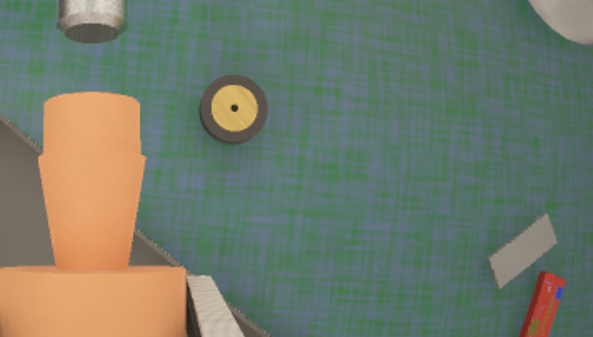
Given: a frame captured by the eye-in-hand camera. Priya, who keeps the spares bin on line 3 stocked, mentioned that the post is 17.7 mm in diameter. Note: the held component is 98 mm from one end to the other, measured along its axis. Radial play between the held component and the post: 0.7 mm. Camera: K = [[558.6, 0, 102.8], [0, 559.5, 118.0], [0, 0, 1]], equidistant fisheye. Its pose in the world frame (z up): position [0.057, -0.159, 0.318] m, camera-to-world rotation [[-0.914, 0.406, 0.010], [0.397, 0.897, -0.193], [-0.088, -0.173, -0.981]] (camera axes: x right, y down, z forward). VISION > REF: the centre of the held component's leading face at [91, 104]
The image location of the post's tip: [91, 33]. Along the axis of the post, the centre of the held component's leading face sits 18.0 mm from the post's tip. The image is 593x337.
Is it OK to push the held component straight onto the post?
Yes. It's lined up and straight, so push it straight on.
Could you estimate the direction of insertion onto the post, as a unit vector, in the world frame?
[-0.39, -0.92, -0.05]
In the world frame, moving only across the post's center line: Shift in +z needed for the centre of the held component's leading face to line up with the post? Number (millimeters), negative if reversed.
0.0
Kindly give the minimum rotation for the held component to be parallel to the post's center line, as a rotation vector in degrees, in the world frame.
[0, 0, 0]
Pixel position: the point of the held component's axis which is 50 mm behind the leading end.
[92, 319]
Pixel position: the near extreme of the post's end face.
[91, 23]
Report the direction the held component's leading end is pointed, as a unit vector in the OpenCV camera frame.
[0.00, -0.97, 0.22]
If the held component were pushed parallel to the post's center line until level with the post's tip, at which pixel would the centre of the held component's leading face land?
[91, 33]
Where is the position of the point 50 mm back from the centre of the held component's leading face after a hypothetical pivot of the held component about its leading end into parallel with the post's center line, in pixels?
[92, 319]
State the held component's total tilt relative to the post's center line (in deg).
0°
